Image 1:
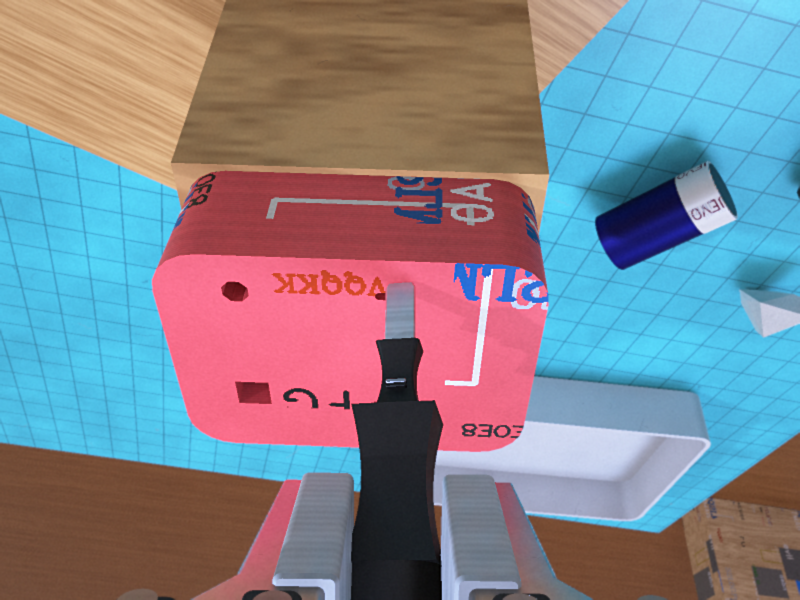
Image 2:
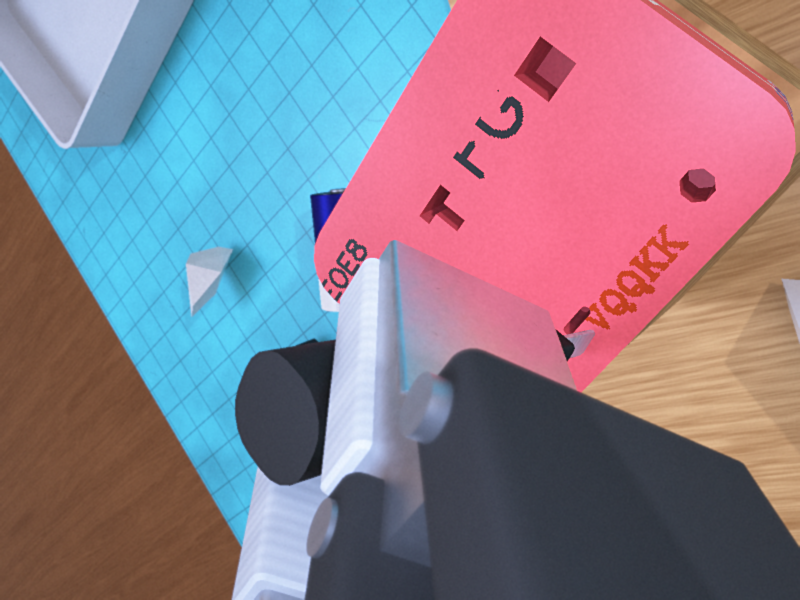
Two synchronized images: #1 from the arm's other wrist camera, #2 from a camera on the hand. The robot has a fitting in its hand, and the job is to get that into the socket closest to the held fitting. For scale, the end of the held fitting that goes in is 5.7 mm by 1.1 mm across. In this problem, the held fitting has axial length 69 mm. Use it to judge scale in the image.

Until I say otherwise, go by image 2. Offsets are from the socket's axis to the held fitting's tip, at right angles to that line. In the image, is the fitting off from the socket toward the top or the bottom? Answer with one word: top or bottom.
bottom
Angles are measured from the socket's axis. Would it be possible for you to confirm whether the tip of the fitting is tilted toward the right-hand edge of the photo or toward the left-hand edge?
It is tilted toward the right-hand edge.
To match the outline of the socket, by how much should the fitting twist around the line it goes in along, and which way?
Clockwise, 9°.
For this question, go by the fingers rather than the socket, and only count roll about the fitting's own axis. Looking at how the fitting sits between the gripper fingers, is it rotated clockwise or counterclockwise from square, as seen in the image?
Counterclockwise
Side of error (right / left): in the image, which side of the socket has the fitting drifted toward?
Right
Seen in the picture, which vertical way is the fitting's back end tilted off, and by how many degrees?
Up, 10°
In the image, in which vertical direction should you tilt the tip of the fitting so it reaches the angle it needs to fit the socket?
Up
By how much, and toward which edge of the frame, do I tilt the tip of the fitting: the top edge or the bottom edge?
10° toward the top edge
